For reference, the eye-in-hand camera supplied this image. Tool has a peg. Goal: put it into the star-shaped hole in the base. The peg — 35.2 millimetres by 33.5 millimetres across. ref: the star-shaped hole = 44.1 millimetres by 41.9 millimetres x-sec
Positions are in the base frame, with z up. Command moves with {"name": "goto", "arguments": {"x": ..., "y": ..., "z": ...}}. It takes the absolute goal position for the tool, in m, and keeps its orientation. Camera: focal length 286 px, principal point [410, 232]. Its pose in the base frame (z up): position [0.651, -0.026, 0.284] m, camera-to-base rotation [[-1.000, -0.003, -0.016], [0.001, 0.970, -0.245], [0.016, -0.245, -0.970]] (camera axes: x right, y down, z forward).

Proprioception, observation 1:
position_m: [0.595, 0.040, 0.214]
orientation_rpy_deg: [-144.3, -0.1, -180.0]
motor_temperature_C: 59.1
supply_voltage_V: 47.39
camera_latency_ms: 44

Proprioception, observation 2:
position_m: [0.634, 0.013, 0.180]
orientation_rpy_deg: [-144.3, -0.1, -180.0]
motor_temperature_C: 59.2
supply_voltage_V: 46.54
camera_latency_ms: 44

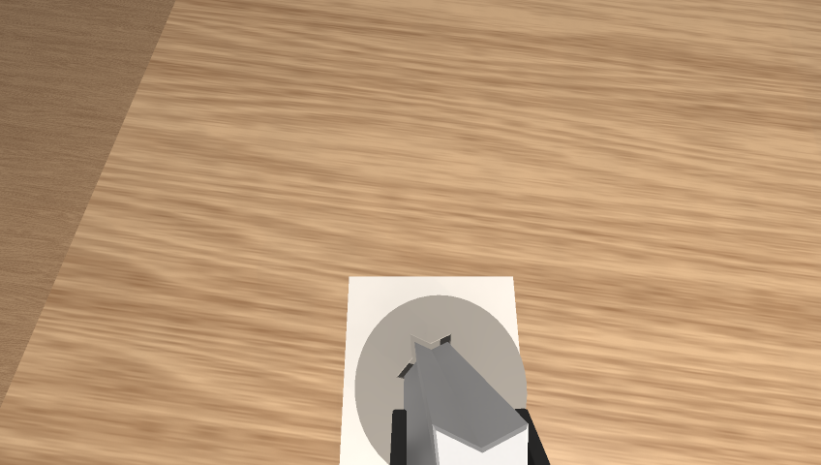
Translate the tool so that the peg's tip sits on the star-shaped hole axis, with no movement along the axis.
{"name": "goto", "arguments": {"x": 0.634, "y": 0.013, "z": 0.180}}
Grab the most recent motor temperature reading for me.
59.2 C
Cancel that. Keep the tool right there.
{"name": "goto", "arguments": {"x": 0.634, "y": 0.013, "z": 0.180}}
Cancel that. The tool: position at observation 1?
[0.595, 0.040, 0.214]
